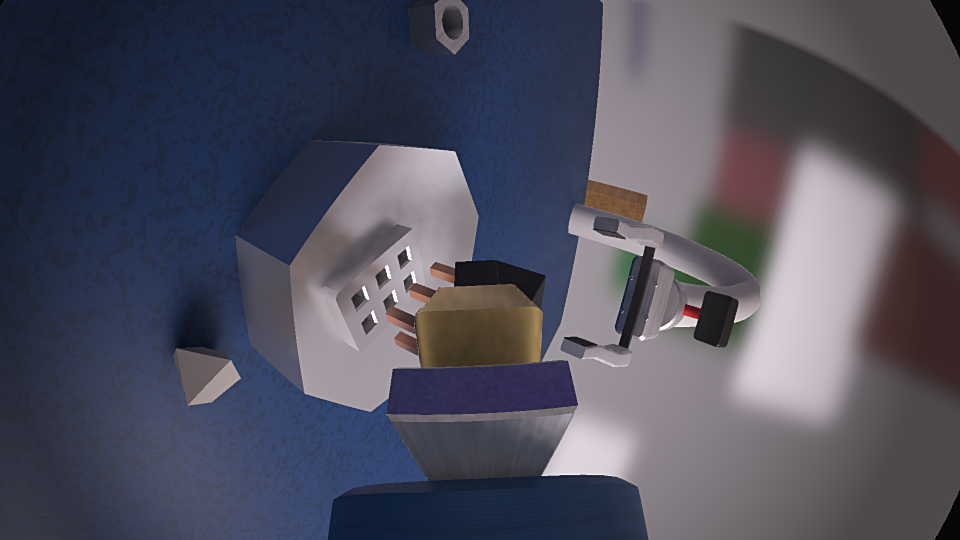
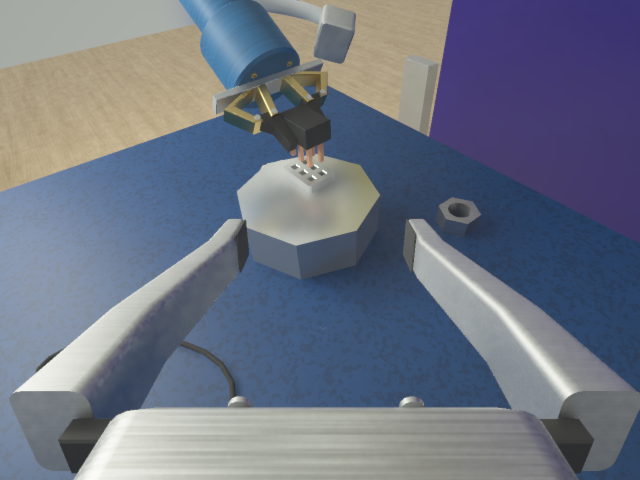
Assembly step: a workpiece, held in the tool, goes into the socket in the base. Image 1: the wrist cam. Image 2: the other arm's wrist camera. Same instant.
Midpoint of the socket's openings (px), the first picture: (387, 289)
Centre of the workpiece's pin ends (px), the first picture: (415, 302)
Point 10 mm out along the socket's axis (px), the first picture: (408, 299)
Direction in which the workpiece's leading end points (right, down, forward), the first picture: [-0.87, -0.29, 0.41]
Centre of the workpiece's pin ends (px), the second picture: (307, 157)
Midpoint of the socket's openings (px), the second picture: (308, 169)
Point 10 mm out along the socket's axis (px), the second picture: (307, 160)
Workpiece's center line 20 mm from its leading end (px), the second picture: (305, 137)
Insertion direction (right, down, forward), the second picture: [0.04, 0.71, 0.71]
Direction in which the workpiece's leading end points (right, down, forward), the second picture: [0.04, 0.70, 0.71]
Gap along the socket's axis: 13.0 mm
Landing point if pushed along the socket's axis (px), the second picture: (308, 170)
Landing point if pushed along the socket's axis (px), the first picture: (387, 290)

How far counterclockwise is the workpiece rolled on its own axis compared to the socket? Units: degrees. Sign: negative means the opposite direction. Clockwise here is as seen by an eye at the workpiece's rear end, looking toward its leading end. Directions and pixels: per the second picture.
0

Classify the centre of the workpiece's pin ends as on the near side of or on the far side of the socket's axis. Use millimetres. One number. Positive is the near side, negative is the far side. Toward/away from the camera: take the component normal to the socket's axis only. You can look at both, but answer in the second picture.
0.3

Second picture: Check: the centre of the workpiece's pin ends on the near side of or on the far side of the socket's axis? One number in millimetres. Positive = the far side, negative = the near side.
-0.3

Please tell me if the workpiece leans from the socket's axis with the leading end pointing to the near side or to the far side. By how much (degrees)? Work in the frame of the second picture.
0 degrees

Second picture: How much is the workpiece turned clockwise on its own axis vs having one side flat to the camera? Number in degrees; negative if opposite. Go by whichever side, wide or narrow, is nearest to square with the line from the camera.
-35

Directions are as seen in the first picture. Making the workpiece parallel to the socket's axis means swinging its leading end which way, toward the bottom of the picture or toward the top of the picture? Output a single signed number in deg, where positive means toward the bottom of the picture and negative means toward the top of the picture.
0
